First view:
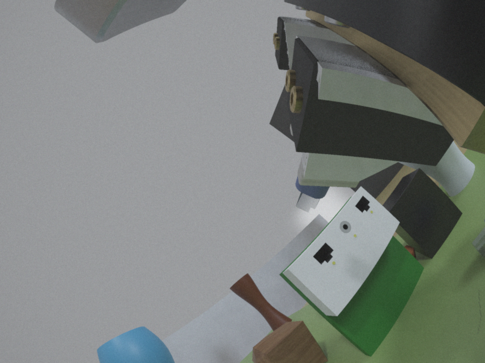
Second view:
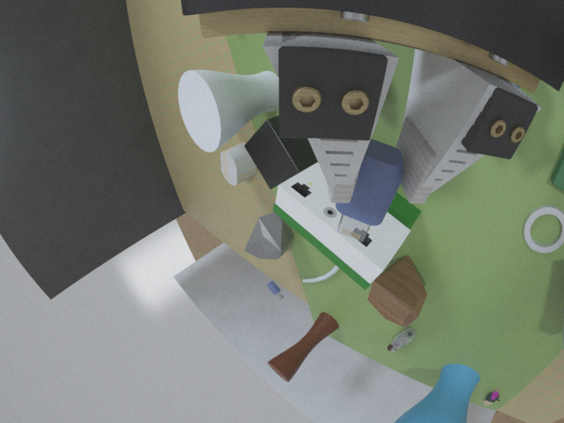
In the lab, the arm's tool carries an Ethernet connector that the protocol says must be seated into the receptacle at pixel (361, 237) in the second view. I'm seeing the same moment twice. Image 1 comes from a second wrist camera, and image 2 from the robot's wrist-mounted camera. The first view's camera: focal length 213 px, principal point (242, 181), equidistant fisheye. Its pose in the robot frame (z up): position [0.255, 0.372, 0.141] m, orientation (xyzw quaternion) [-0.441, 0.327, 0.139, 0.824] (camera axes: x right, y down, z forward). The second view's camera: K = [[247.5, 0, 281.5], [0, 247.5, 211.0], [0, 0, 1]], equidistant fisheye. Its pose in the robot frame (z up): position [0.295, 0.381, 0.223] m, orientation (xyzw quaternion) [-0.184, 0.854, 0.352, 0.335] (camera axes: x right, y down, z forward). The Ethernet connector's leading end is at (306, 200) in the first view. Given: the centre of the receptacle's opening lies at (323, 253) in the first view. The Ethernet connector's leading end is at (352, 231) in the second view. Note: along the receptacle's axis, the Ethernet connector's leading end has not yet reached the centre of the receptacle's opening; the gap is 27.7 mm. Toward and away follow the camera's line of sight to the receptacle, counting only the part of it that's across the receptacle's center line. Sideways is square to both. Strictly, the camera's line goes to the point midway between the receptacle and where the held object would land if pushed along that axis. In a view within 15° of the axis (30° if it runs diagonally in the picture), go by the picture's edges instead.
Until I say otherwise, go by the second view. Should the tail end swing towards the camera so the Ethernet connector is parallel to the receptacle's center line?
no

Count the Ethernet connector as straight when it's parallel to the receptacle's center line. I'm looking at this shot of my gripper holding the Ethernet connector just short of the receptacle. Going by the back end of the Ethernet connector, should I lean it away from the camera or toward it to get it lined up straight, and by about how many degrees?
Away from the camera, 5°

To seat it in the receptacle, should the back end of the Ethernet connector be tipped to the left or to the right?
right

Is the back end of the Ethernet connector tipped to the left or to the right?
left

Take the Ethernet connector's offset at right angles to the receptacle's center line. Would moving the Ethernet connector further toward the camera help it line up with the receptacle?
No

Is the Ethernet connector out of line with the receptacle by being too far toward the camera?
Yes

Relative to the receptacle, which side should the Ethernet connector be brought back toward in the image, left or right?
Right

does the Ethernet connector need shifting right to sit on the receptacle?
yes

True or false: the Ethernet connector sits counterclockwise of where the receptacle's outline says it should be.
True.

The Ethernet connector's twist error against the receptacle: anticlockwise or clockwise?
The twist error is anticlockwise.
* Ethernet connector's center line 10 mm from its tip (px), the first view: (311, 188)
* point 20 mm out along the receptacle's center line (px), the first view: (337, 243)
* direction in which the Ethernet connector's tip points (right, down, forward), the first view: [0.00, 0.64, 0.77]
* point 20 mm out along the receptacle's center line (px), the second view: (375, 214)
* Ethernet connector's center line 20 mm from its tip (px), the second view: (364, 198)
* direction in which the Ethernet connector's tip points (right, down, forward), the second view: [0.00, 0.64, 0.77]
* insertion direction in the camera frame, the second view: [-0.13, 0.64, 0.75]
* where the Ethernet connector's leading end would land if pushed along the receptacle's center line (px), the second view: (332, 263)
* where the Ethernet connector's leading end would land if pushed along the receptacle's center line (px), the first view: (293, 222)
